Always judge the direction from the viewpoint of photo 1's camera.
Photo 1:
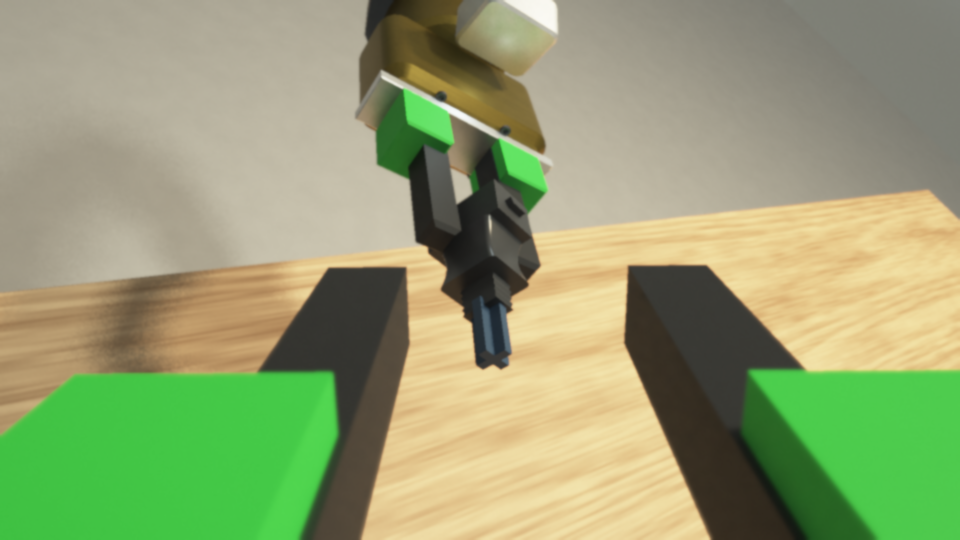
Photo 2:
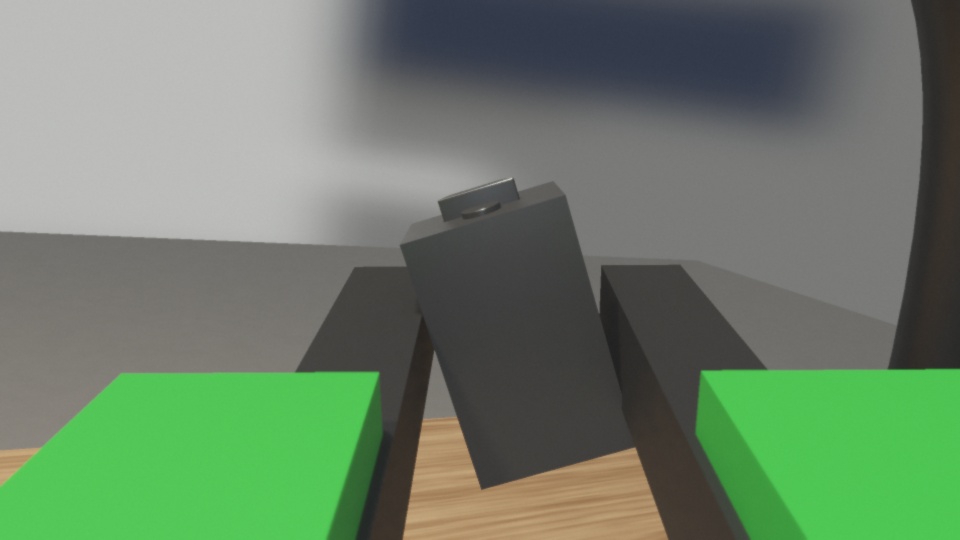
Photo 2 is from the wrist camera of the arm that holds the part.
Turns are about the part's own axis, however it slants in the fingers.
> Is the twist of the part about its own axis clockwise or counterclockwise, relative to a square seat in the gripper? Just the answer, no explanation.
clockwise
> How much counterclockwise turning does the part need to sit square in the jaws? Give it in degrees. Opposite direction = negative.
16
